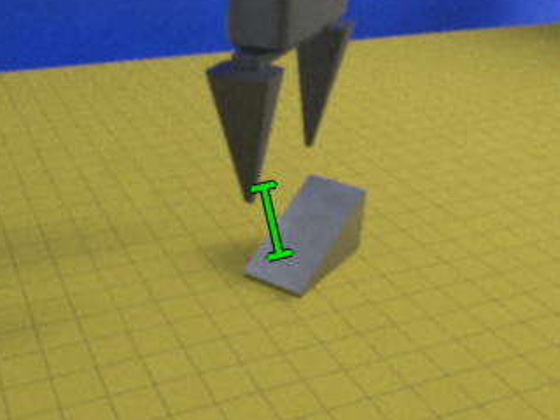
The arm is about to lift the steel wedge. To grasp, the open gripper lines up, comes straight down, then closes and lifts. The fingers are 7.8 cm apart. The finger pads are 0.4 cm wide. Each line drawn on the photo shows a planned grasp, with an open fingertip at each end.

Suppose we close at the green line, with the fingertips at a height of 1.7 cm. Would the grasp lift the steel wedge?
No
